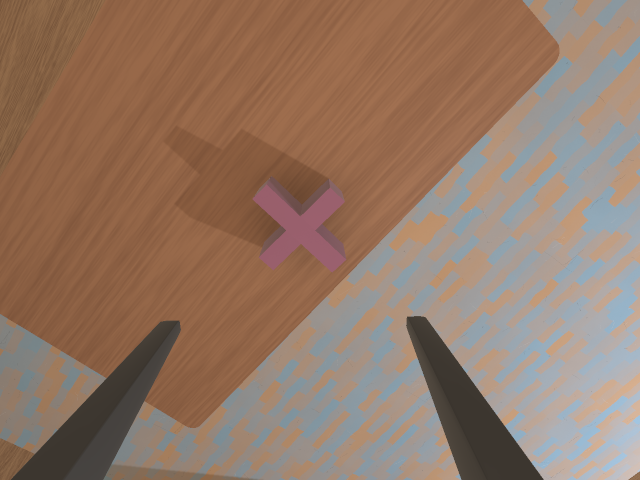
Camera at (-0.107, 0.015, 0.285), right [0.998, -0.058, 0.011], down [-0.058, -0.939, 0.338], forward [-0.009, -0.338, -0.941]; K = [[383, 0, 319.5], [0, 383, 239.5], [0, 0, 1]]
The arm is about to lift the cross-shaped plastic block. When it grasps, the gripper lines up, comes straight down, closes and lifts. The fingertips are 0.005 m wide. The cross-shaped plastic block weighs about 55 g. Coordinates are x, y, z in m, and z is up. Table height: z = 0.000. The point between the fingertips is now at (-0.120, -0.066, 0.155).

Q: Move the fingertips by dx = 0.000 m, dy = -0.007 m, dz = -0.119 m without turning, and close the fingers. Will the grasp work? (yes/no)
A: no

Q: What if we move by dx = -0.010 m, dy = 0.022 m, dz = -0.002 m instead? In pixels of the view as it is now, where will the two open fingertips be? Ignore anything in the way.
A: (144, 271) and (379, 267)

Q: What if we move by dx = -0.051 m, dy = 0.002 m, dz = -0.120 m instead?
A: (164, 231) and (293, 229)

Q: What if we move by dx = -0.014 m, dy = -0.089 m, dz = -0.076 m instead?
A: (222, 380) and (356, 377)

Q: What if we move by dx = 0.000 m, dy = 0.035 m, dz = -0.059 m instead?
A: (206, 200) and (381, 197)

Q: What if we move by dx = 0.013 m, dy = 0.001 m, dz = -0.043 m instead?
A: (235, 274) and (413, 271)

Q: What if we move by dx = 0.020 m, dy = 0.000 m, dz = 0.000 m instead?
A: (230, 322) and (456, 318)

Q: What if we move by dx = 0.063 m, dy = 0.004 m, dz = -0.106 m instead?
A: (331, 223) and (467, 221)
